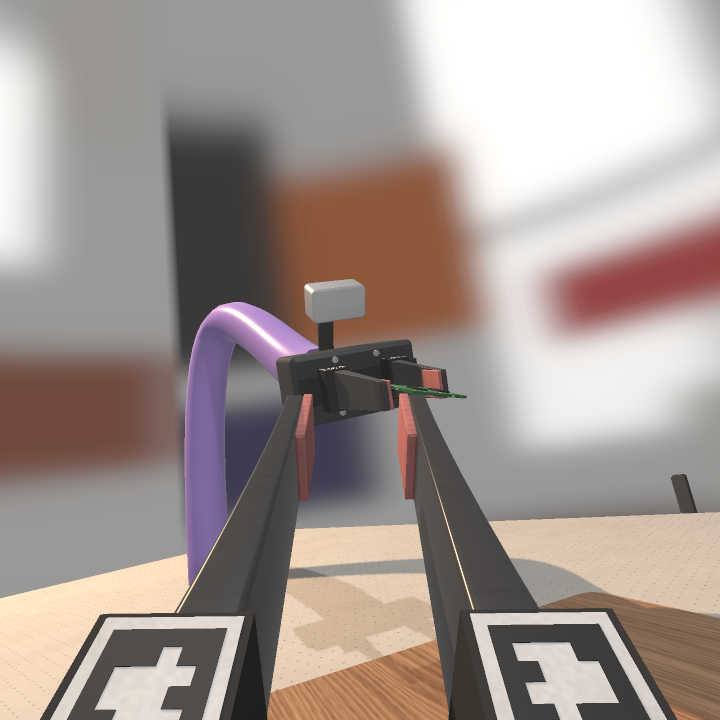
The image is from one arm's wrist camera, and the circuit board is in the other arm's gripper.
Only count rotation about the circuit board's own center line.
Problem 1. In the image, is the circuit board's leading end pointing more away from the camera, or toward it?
toward
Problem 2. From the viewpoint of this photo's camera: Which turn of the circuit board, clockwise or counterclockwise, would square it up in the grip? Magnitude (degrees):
counterclockwise, 15.0°
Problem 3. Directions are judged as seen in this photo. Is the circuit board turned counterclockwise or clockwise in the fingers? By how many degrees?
clockwise, 15.0°
